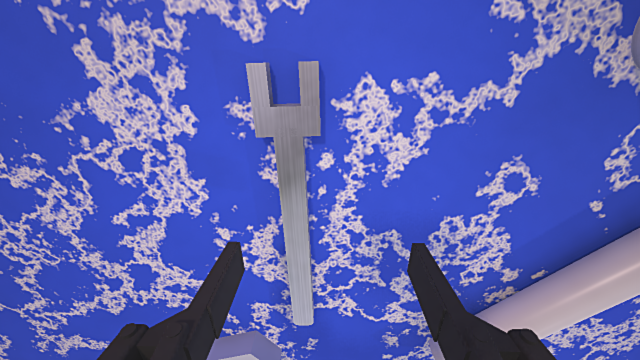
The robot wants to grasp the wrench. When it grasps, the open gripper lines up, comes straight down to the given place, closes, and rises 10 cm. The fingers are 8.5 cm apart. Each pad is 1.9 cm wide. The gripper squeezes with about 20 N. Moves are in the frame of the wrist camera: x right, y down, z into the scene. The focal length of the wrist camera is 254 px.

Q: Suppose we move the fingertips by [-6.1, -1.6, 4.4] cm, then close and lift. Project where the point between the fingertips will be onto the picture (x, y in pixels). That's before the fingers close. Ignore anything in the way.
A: [234, 213]

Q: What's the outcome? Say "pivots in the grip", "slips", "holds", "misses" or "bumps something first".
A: bumps something first
